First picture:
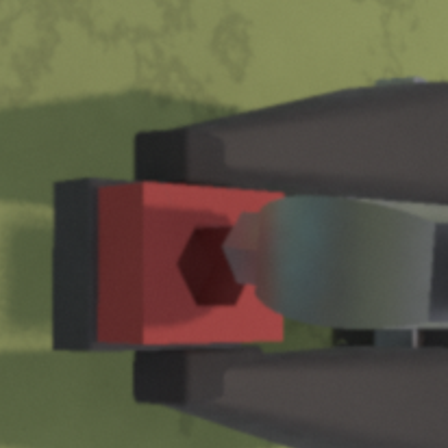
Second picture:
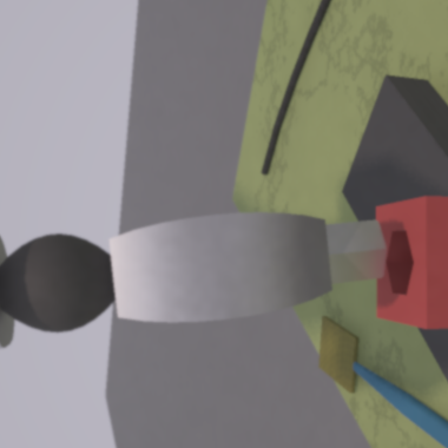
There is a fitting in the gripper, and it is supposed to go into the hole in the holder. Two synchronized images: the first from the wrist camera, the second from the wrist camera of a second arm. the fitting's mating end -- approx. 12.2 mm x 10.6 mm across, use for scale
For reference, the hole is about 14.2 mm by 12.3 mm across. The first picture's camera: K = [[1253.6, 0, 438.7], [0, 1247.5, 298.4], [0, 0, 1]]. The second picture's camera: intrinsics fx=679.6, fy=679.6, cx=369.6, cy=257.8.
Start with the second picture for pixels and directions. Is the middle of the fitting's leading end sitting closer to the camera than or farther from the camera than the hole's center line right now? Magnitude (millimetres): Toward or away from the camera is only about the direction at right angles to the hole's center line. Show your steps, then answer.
The second picture: tip at (375, 248), hole at (399, 262)
The first picture: tip at (254, 247), hole at (216, 265)
Let g be the gap along the axis, d the offset away from the second picture's camera, and s the offset downward in the second picture
s ≈ -2.6 mm
In the second picture it looks 4.3 mm out along the axis: 0.93 g + 0.38 d = 4.3
In the first picture it looks 5.7 mm out along the axis: 0.57 g - 0.82 d - 0.04 s = 5.7
Solving: g = 5.8 mm, d = -2.8 mm
So: Closer, 2.8 mm
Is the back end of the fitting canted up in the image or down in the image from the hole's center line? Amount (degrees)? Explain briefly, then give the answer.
Tip at (375, 248)
50 mm back along its center line: (85, 280)
If it were straight, that would be at (83, 249)
The difference has a component of 30.8 px down in the image
At about 6.22 px/mm, that's 30.8 / 6.22 = 5.0 mm
Its back end leans asin(5.0 / 50) = 6° that way, so its tip points up in the image
So: Down, 6 deg
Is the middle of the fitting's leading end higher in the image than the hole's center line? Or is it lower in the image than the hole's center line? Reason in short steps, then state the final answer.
Tip at (375, 248), hole at (399, 262)
Gap along the axis ≈ 5.8 mm
Pushed straight in, it lands at (404, 248)
Its miss has a component of 13.5 px up in the image
Scale that way ≈ 5.26 px/mm
Offset = 13.5 / 5.26 = 2.6 mm
So: Higher
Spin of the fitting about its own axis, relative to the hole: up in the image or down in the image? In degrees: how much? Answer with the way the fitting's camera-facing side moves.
0 deg
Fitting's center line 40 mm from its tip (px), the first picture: (445, 270)
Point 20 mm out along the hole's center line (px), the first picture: (300, 262)
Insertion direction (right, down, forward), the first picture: [-0.71, 0.00, 0.71]
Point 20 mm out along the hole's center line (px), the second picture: (297, 263)
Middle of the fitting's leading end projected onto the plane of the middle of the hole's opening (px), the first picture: (231, 248)
